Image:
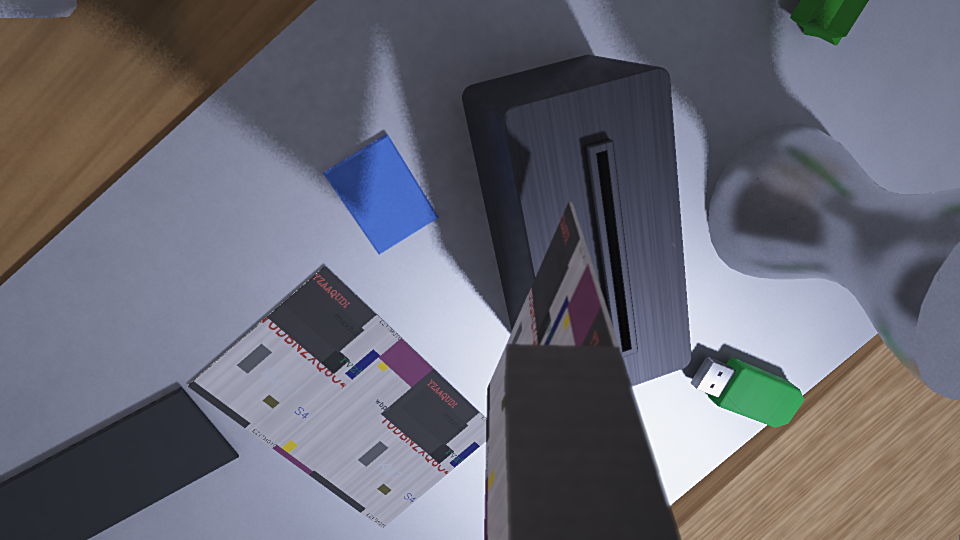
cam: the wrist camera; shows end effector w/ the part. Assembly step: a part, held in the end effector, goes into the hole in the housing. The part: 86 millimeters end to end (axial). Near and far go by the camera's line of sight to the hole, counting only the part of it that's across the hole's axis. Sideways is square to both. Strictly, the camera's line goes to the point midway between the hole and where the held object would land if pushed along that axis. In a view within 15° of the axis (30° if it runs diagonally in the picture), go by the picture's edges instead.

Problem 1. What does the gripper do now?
Swing the part's back end 13.7° toward the top of the picture and 9.6° away from the viewer, pivoting on its tip. Turn it 31.3° anticlockwise, as seen from its back end. Move the part 2.28 cm toward the top of the picture and 1.19 cm away from the viewer. Then push it straight in.
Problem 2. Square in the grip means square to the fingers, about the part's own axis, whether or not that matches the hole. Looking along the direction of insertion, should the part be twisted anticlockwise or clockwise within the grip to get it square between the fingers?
anticlockwise
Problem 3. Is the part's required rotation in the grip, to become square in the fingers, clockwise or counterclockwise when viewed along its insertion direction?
Counterclockwise
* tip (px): (526,301)
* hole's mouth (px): (615,258)
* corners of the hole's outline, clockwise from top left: (595,153), (607,149), (631,349), (622,352)
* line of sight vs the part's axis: 28.0°
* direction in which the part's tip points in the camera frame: [0.02, -0.42, 0.91]
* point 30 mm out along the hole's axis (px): (679,308)
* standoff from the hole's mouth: 0.39 cm
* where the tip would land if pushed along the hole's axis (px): (521,295)
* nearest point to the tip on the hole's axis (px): (622,263)
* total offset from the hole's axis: 2.57 cm
